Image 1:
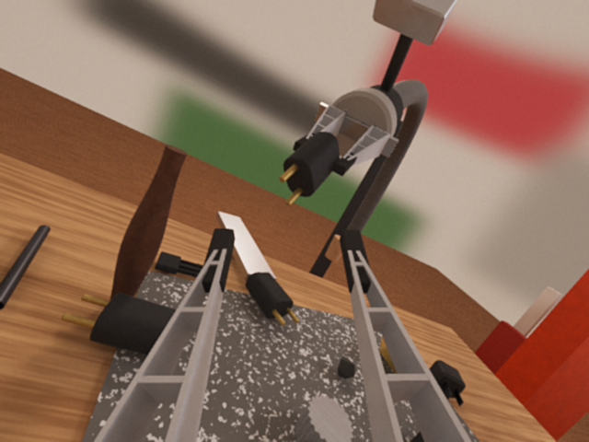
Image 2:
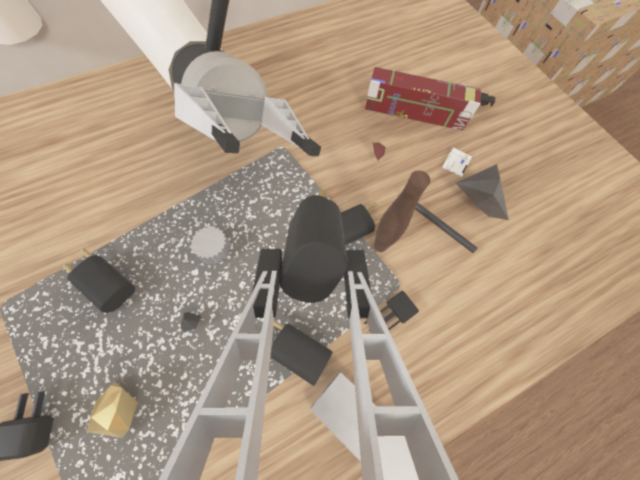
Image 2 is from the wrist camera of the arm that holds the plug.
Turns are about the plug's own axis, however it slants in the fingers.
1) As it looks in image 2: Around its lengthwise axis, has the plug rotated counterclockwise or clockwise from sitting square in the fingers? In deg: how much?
Clockwise, 25°
